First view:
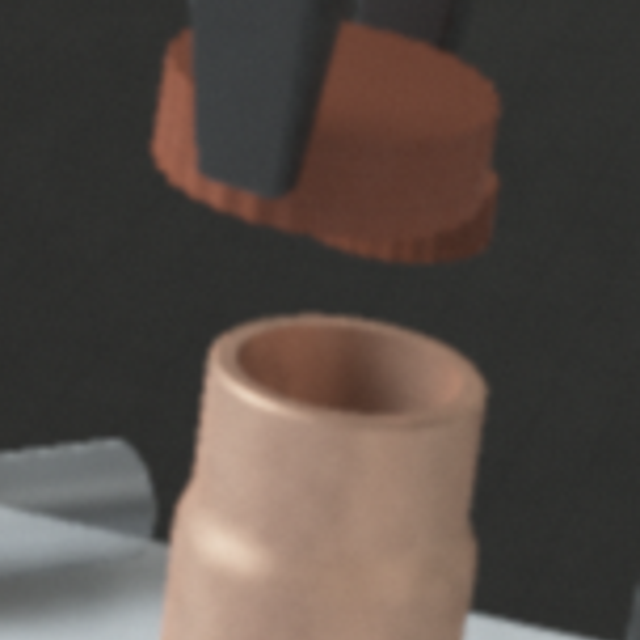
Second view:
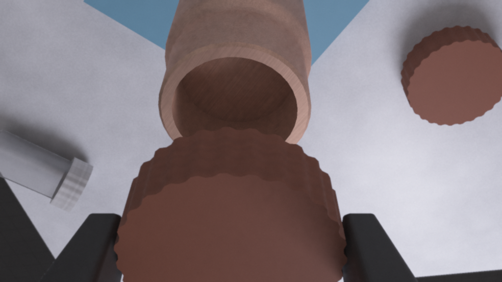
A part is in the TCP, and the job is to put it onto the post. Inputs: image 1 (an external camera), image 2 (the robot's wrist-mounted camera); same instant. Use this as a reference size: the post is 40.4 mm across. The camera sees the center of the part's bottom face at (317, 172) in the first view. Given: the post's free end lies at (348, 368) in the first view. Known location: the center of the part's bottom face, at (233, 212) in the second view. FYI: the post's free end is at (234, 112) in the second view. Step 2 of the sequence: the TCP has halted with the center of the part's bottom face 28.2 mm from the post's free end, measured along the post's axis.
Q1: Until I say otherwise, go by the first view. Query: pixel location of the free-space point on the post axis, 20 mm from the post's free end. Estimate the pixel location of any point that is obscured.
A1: (365, 239)
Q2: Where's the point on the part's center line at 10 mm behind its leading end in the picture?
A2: (328, 107)
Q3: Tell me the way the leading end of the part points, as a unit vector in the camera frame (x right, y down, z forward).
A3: [-0.14, 0.91, 0.38]
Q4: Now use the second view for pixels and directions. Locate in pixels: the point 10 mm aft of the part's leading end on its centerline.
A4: (231, 245)
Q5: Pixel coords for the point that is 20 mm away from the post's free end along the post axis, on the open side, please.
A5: (231, 161)
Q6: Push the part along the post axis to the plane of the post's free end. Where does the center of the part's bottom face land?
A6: (237, 138)
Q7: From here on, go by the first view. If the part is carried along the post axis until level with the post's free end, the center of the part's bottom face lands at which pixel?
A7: (294, 354)
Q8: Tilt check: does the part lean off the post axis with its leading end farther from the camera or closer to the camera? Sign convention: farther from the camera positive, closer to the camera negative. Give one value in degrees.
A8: +1.7
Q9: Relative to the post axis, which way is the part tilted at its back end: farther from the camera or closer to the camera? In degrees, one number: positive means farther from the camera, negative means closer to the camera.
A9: -1.7
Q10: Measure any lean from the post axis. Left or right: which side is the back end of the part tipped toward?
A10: Right
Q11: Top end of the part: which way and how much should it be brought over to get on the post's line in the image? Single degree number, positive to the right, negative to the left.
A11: -2.1°
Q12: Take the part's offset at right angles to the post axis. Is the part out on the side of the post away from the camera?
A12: Yes
